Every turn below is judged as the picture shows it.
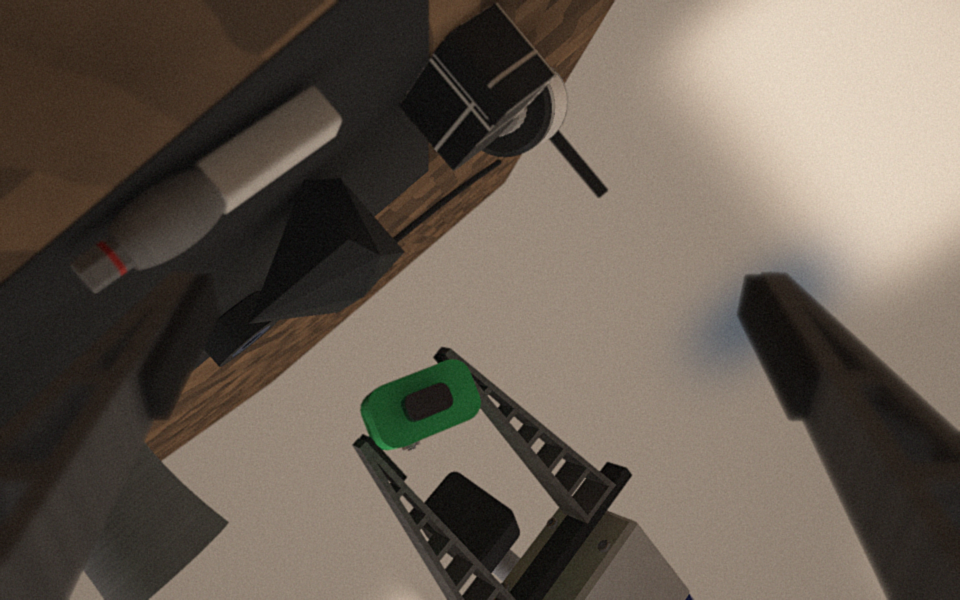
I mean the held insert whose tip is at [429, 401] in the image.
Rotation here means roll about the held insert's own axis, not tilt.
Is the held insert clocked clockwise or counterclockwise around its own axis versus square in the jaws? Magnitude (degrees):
clockwise, 26.0°
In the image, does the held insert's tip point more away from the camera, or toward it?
toward
